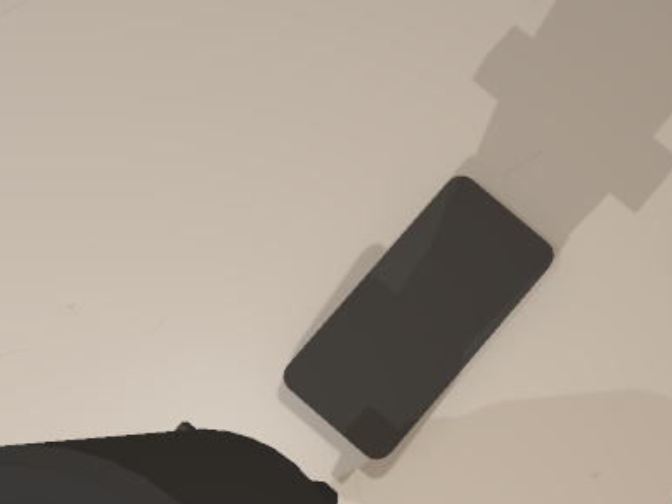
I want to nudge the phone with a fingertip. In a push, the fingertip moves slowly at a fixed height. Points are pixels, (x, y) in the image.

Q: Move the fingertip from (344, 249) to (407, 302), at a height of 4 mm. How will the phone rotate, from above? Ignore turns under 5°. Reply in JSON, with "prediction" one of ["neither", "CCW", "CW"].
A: {"prediction": "neither"}
